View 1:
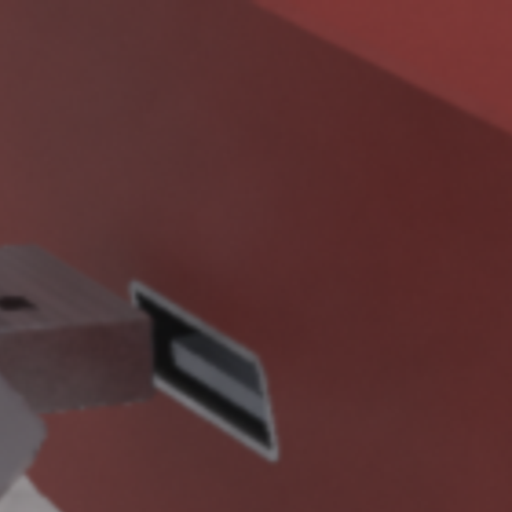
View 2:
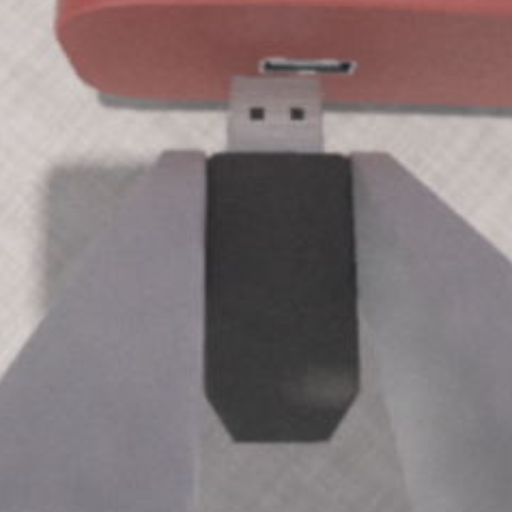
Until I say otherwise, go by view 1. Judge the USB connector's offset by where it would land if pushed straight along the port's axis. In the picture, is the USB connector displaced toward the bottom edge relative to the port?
No
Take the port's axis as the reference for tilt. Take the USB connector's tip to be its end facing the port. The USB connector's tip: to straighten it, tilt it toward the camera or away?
Toward, by 4°.
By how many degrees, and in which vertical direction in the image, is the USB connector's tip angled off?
9° down
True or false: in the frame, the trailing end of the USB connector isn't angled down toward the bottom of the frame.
True
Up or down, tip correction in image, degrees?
Up 9°
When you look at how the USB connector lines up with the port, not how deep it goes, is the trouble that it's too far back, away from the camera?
Yes
